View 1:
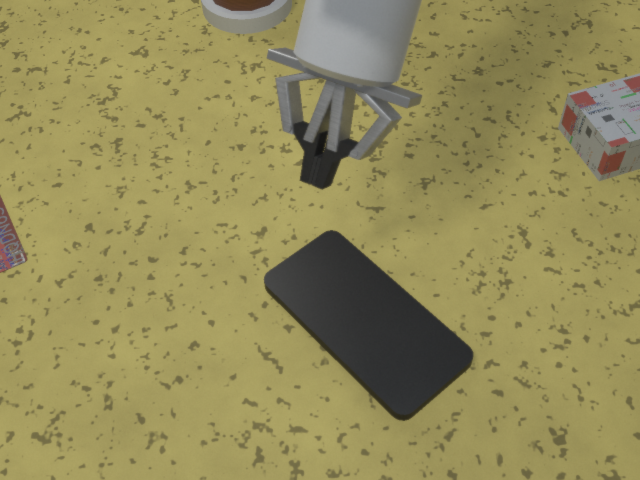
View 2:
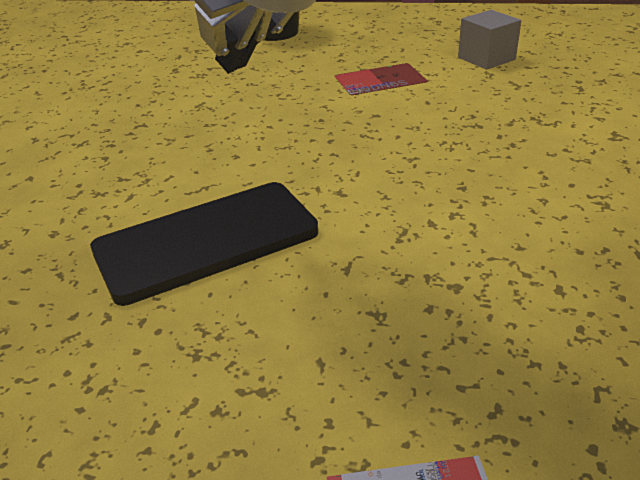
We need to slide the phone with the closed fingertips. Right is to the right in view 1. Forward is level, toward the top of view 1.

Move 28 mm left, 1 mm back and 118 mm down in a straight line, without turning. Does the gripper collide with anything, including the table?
Yes.
